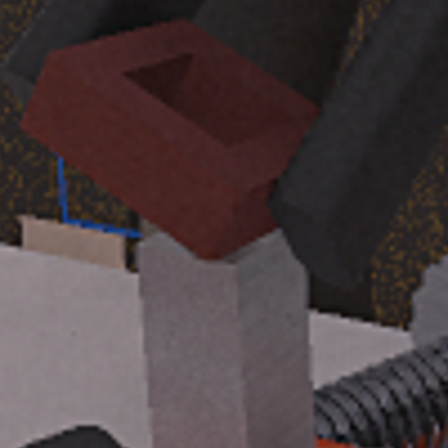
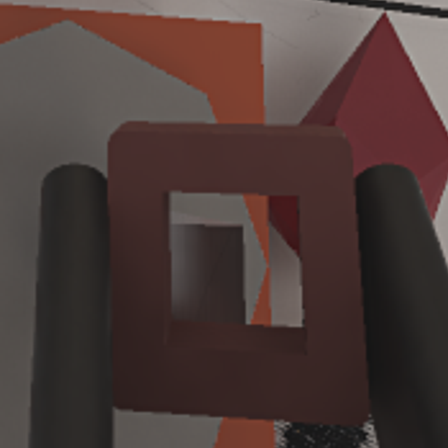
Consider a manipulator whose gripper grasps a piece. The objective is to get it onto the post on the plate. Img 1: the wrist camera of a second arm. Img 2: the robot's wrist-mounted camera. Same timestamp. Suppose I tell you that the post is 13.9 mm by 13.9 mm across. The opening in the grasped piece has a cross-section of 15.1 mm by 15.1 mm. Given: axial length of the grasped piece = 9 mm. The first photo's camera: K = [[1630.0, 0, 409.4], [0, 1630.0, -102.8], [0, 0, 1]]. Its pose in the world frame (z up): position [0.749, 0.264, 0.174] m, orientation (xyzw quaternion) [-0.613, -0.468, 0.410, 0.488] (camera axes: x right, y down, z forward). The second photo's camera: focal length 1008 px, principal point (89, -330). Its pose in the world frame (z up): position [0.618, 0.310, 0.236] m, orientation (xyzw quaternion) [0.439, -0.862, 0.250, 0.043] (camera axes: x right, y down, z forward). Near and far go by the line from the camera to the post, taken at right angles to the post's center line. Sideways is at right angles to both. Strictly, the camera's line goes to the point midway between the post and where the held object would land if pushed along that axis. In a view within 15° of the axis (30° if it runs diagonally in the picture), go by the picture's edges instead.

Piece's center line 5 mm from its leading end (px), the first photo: (196, 128)
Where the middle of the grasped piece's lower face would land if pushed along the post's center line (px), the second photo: (202, 241)

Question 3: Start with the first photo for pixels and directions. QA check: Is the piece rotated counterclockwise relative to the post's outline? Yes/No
Yes

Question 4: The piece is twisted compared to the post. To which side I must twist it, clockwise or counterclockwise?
Clockwise
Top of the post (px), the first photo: (220, 232)
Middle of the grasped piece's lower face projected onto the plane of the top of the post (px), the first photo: (186, 246)
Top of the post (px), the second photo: (193, 288)

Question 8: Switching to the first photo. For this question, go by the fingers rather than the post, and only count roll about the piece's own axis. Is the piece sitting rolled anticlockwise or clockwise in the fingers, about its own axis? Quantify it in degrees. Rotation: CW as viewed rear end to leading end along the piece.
0 deg

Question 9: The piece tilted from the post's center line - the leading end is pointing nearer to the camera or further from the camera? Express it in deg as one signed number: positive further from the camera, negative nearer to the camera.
10

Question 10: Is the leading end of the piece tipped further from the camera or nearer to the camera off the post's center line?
Further
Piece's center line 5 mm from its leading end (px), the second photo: (233, 260)
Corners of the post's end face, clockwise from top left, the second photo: (142, 223), (243, 225), (246, 354), (140, 355)
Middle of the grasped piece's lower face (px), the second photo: (234, 250)
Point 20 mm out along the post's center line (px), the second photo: (265, 313)

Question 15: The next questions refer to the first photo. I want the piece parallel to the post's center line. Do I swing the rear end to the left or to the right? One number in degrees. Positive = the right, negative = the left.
-26

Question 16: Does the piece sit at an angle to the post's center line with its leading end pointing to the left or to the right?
Left
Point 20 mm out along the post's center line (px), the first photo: (208, 67)
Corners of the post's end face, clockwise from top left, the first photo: (135, 245), (206, 203), (302, 220), (234, 264)
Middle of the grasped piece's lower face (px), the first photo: (179, 165)

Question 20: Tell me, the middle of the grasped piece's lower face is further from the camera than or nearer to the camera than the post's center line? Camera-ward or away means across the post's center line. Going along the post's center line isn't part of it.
Nearer

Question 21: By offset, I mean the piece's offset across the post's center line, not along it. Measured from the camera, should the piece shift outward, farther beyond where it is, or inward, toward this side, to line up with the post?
Outward
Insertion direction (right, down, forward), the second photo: [-0.29, 0.39, 0.87]
